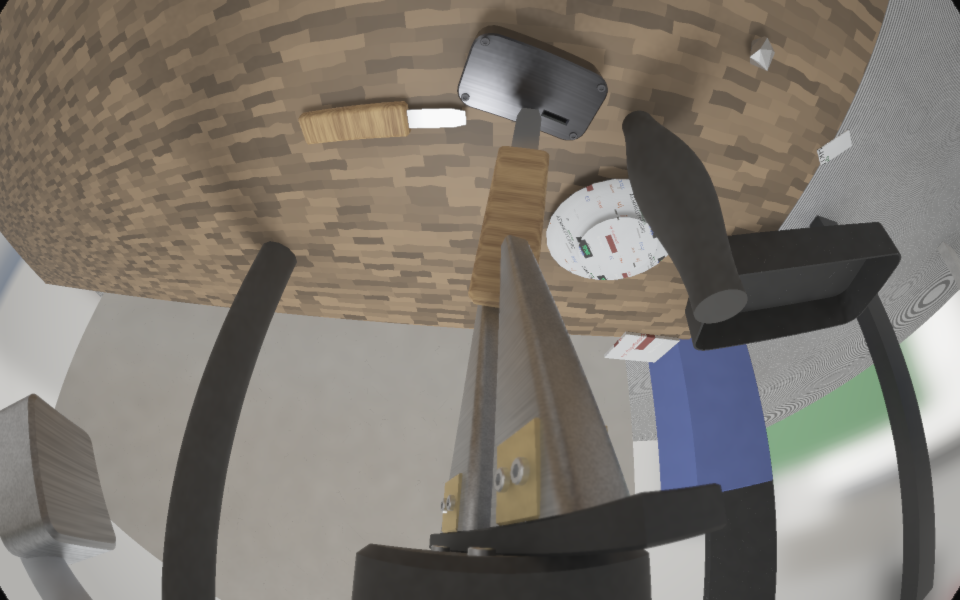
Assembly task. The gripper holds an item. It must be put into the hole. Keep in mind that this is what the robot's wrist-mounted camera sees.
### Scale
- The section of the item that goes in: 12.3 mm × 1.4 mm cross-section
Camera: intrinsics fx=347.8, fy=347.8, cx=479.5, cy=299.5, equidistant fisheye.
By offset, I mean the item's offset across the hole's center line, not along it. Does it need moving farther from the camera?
Yes.
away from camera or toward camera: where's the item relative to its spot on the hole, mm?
toward camera, 6.9 mm
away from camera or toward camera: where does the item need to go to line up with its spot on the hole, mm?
away from camera, 6.9 mm
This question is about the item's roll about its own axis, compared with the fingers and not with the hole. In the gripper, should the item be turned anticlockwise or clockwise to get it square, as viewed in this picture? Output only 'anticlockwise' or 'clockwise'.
clockwise
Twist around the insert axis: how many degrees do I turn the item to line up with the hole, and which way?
18.5°, clockwise
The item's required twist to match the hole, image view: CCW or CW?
CW
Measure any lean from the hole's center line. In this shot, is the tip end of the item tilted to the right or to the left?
It's tilted to the right.
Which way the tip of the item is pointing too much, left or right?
It points too much to the right.
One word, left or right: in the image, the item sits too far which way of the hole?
left
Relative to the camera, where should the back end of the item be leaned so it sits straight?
Toward the camera
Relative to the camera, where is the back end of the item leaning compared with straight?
Away from the camera
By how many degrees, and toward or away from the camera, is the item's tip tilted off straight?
10.9 degrees, toward the camera.
